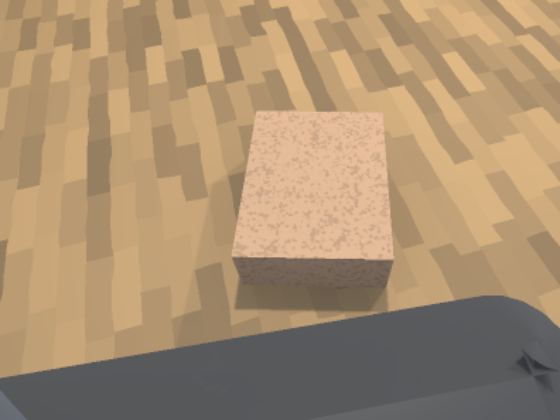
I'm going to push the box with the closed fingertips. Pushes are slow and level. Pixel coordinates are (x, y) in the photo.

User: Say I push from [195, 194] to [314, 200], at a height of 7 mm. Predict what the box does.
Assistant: It slides along with almost no turn.
